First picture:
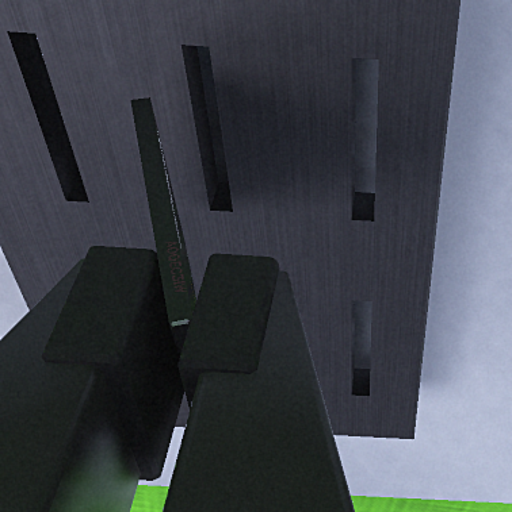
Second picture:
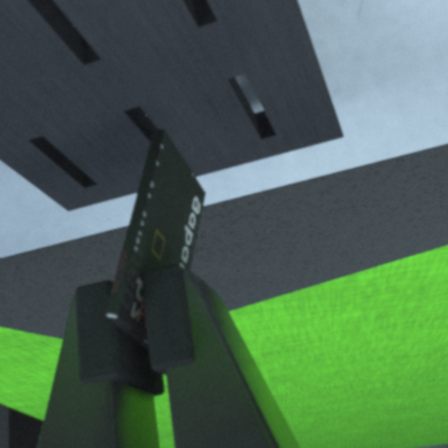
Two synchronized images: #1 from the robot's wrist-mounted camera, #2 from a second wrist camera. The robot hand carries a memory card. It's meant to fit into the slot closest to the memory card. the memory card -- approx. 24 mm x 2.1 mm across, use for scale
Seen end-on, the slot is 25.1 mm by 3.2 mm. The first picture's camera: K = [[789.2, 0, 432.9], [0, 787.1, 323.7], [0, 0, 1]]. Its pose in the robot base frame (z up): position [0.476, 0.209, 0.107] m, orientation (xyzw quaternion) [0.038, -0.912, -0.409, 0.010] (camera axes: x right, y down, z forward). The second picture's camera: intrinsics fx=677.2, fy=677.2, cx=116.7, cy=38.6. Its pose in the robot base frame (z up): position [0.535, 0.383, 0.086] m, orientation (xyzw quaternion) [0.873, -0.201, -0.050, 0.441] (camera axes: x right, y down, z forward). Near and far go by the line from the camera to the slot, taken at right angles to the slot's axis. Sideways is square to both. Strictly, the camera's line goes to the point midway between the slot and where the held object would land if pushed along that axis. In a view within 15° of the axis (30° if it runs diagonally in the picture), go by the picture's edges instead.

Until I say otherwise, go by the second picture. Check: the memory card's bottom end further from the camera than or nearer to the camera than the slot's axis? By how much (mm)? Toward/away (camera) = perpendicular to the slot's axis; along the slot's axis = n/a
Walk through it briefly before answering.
The second picture: leading end at (181, 162), slot at (155, 137)
The first picture: leading end at (160, 176), slot at (209, 136)
Let g be the gap along the axis, d the offset away from the second picture's camera, and s the offset to the right in the second picture
s ≈ 4.2 mm
In the second picture it looks 5.1 mm out along the axis: 0.88 g + 0.48 d - 0.01 s = 5.1
In the first picture it looks 6.8 mm out along the axis: 0.62 g - 0.78 d + 0.09 s = 6.8
Solving: g = 7.2 mm, d = -2.5 mm
So: nearer, 2.5 mm
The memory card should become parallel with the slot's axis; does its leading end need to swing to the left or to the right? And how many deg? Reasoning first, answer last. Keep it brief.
Leading end at (181, 162)
30 mm back along its center line: (143, 328)
If it were straight, that would be at (210, 332)
The difference has a component of 65.5 px to the left
At about 6.25 px/mm, that's 65.5 / 6.25 = 10.5 mm
Its back end leans asin(10.5 / 30) = 20° that way, so its leading end points to the right
So: left, 20°
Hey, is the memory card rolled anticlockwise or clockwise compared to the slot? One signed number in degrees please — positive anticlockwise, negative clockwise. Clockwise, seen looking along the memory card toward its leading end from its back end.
0
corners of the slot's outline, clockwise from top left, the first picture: (181, 44), (209, 46), (233, 212), (209, 210)
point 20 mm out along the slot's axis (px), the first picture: (173, 240)
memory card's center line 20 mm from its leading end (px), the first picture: (183, 301)
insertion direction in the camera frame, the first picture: [0.01, -0.75, 0.67]
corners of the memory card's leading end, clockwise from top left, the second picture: (154, 128), (165, 128), (206, 192), (196, 191)
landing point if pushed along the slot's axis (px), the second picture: (176, 128)
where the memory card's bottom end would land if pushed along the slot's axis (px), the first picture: (173, 141)
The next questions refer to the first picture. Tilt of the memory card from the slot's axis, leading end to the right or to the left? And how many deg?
left, 20°
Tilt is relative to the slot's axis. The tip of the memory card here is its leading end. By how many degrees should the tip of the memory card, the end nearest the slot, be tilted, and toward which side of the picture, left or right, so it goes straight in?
20° to the right
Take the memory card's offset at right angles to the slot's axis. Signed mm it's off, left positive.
3.8 mm
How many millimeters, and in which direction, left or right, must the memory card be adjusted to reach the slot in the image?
3.8 mm, right
